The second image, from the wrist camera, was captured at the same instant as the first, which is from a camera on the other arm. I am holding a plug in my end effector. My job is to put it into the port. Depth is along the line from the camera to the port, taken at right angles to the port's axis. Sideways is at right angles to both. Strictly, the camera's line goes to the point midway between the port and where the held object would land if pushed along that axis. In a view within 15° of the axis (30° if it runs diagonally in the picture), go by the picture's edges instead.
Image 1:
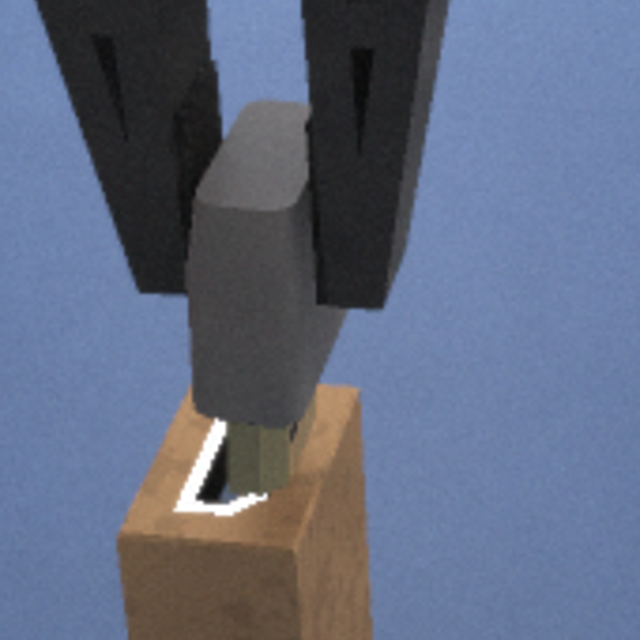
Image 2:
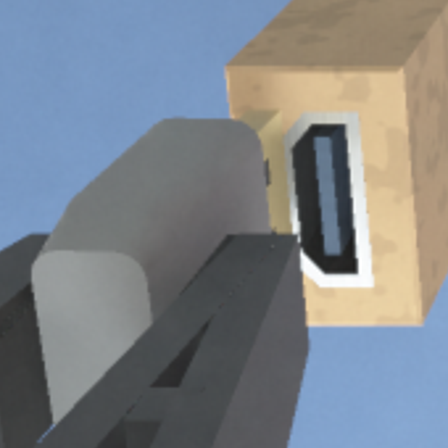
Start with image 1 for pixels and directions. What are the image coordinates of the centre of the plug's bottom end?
x=276, y=449
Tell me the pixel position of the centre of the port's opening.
x=242, y=456
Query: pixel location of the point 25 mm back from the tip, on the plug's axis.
x=269, y=186
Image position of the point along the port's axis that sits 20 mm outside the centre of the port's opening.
x=224, y=254
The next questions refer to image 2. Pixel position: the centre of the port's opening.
x=324, y=200
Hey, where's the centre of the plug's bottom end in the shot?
x=263, y=184
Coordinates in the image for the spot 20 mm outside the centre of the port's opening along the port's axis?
x=241, y=321
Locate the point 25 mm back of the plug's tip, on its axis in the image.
x=122, y=346
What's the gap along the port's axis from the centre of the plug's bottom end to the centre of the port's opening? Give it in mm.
3 mm
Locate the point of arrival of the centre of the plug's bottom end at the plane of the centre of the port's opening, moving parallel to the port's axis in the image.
x=276, y=168
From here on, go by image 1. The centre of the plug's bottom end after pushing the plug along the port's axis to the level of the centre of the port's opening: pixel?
x=278, y=481
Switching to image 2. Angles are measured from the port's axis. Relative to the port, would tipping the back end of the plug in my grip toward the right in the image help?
Yes
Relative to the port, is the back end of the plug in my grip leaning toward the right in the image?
No
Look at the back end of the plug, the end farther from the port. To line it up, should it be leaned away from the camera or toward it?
Toward it
